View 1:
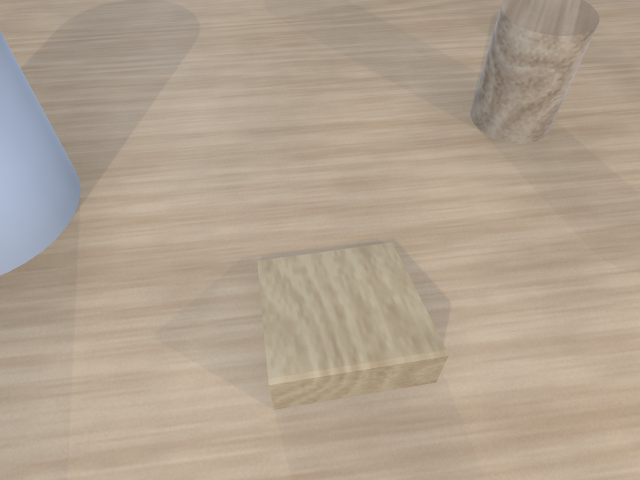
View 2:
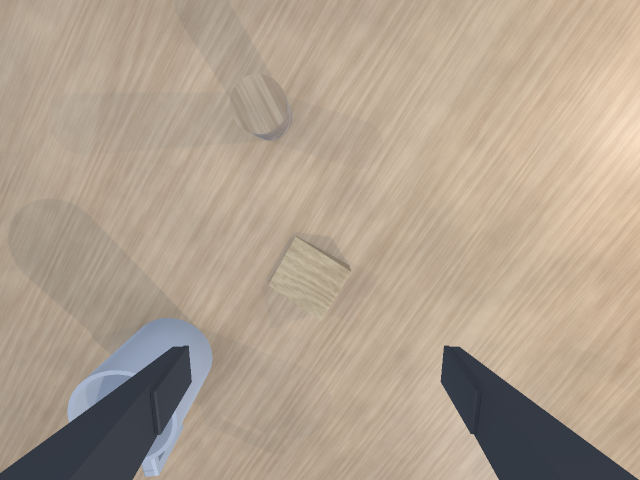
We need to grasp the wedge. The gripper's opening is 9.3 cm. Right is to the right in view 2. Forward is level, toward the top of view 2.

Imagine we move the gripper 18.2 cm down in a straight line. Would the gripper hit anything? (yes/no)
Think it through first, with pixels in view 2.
Path of the gripper's tip: [316, 363] to [317, 248]
Height above the table: 19.4 cm to 1.2 cm
Nothing is in the way.
Answer: no
